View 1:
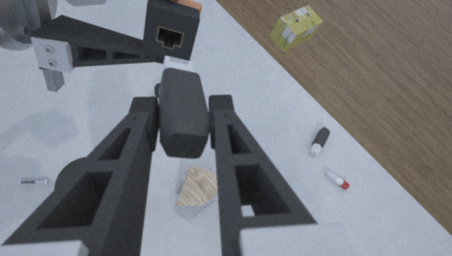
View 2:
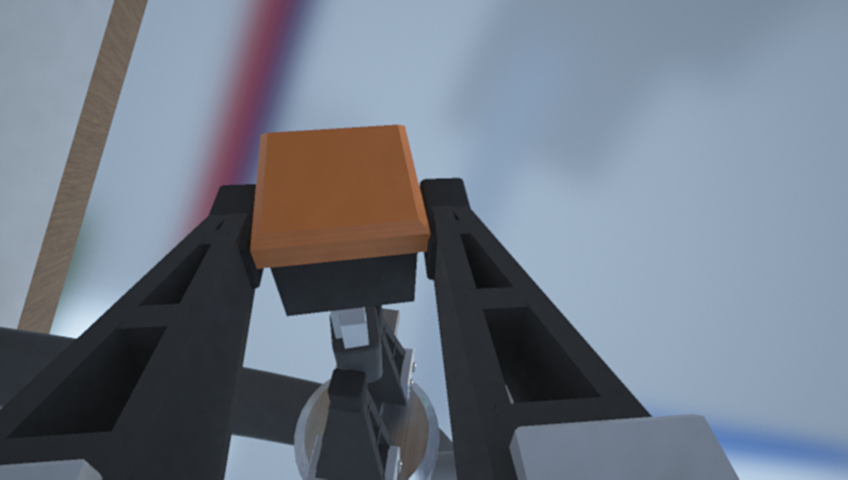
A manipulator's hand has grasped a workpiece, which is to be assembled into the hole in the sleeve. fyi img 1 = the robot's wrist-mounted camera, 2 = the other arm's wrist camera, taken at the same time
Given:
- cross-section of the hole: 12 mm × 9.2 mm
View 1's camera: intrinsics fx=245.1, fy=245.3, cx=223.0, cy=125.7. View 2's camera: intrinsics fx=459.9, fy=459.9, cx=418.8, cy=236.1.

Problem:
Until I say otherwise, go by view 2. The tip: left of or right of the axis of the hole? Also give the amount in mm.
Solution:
Left, 0.5 mm
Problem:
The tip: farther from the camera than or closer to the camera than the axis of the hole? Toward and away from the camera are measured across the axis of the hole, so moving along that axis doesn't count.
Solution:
Farther
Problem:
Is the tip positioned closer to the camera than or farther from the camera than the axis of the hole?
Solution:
Farther
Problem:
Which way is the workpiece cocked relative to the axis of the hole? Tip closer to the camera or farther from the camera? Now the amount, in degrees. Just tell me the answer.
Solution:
Closer, 5°
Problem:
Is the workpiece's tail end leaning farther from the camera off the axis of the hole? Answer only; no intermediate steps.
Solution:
Yes
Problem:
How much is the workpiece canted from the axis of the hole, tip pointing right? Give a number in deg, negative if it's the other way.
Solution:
-1
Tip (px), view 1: x=176, y=65
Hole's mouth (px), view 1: x=169, y=37
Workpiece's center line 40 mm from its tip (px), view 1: x=184, y=127
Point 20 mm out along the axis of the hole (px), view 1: x=167, y=55
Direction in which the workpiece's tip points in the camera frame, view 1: [-0.20, -0.68, 0.70]
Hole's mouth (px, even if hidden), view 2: x=347, y=257
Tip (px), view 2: x=351, y=304
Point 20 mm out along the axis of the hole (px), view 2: x=353, y=307
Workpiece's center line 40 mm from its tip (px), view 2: x=359, y=358
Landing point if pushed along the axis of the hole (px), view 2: x=343, y=241
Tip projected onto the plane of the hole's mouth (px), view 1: x=178, y=40
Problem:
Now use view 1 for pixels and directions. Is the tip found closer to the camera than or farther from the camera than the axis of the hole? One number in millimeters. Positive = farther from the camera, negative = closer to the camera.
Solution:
+1.1
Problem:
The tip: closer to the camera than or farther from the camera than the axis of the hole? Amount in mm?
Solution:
Farther, 1.1 mm
